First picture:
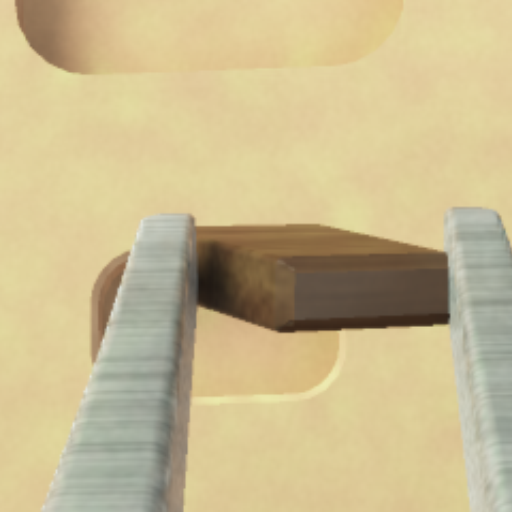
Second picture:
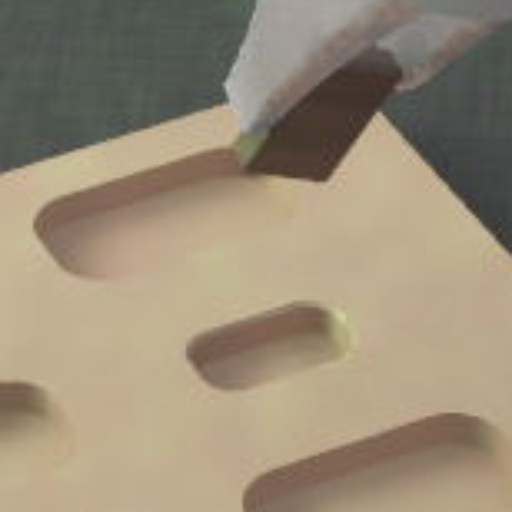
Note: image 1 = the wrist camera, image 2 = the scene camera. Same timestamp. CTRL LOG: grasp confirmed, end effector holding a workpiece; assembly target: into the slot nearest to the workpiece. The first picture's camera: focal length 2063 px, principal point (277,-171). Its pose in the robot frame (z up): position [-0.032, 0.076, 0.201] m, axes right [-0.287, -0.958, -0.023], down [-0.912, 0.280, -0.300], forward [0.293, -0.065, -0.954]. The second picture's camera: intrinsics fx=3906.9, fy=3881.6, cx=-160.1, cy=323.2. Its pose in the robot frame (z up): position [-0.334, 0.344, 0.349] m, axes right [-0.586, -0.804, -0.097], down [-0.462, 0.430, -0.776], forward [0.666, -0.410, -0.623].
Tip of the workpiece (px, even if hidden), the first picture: (236,257)
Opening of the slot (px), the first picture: (217,323)
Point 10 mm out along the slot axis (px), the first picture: (212,315)
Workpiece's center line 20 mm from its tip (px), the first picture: (362,290)
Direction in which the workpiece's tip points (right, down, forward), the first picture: [-0.46, 0.07, 0.89]
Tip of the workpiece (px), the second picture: (275,169)
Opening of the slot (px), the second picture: (271,345)
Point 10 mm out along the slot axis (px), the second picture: (269,287)
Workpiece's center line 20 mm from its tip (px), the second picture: (352,60)
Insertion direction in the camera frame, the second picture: [0.10, 0.78, 0.62]
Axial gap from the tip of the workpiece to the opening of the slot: 26.9 mm
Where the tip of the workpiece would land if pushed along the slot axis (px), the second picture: (280,326)
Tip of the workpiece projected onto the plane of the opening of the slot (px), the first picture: (248,287)
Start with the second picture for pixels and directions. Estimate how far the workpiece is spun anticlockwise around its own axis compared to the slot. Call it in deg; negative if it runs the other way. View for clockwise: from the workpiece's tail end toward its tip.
-1
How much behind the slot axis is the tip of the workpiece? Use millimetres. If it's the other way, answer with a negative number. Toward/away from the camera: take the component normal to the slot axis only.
4.0
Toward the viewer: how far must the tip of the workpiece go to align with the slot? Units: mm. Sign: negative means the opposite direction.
4.0
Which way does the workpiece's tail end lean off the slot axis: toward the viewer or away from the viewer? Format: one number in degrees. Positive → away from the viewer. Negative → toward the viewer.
0
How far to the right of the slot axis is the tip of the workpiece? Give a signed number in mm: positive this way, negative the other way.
1.3
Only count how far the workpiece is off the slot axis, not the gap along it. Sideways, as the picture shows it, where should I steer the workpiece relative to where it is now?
Further left
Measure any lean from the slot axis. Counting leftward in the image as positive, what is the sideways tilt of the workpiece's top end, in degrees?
-31°
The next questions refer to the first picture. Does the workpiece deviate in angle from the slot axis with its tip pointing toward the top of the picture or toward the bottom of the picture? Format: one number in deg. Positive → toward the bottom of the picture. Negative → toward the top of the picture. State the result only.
-12
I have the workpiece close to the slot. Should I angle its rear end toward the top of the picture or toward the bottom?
Top
